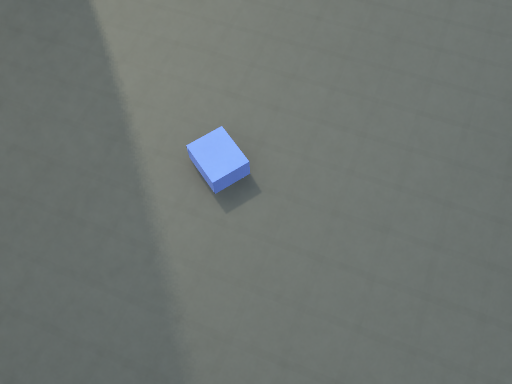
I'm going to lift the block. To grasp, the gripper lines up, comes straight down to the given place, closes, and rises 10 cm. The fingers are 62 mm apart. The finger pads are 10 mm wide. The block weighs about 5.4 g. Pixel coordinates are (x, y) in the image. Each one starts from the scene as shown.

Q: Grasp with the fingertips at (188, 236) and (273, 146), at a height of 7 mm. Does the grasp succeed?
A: No.

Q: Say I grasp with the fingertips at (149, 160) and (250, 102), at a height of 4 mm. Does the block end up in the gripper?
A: No.

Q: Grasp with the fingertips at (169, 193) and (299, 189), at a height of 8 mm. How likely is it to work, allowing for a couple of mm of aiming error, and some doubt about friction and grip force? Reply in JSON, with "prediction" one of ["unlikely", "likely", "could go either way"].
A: {"prediction": "unlikely"}

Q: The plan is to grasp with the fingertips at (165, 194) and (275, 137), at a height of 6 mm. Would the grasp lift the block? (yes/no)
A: yes

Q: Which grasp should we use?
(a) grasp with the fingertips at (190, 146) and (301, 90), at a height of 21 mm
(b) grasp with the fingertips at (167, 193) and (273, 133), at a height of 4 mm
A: (b)

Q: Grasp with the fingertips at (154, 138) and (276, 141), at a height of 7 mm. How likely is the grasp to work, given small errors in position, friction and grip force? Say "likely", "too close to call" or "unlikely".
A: too close to call

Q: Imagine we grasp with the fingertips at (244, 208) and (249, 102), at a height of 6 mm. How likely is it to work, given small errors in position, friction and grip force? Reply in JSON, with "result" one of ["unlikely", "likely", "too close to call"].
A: {"result": "unlikely"}
